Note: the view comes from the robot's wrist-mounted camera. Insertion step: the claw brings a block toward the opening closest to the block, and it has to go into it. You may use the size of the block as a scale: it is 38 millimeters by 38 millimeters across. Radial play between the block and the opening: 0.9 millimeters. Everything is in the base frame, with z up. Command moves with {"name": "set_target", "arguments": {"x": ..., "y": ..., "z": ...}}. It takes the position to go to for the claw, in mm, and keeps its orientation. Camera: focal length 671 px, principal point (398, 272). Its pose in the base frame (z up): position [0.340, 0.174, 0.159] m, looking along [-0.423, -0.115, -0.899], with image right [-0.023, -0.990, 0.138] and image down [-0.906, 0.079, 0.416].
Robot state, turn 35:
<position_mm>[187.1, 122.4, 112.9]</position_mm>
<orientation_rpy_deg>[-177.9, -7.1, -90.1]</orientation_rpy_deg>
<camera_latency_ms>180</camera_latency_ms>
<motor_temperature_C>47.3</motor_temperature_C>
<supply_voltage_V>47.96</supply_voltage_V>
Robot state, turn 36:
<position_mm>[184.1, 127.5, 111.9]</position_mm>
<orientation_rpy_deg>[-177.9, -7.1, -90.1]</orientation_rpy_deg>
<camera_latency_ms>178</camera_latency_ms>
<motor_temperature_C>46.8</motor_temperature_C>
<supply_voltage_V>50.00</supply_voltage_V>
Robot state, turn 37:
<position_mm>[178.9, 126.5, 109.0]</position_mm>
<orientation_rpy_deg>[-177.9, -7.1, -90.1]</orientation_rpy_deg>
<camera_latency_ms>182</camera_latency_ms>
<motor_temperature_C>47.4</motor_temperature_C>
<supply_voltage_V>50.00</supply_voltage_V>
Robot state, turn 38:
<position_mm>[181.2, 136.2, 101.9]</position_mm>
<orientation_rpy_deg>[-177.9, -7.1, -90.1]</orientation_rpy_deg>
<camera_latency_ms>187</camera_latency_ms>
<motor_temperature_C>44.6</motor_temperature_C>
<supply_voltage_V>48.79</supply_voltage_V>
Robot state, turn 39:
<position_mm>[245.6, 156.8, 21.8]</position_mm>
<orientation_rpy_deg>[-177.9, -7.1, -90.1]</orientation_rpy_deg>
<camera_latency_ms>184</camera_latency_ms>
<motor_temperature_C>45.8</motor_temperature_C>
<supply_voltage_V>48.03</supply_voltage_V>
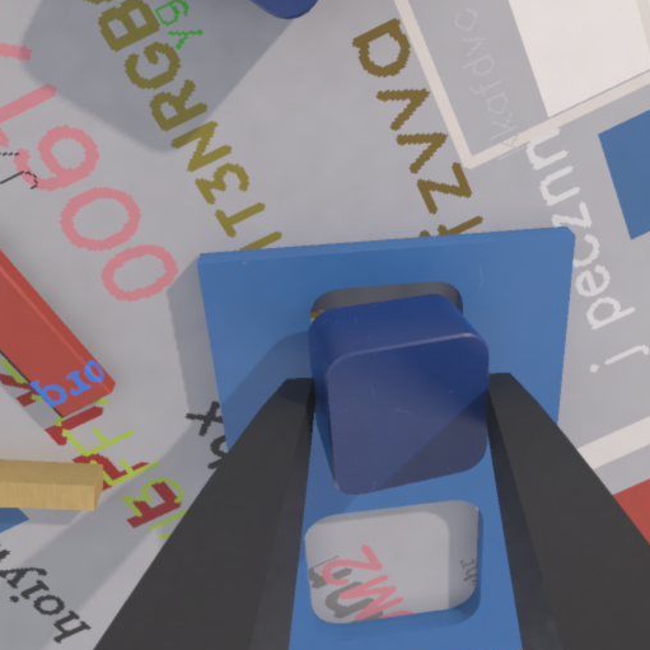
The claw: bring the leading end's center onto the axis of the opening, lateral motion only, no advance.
{"name": "set_target", "arguments": {"x": 246.2, "y": 155.0, "z": 21.8}}
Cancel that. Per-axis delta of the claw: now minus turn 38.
[64.4, 20.6, -80.1]
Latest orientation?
[-177.9, -7.1, -90.1]
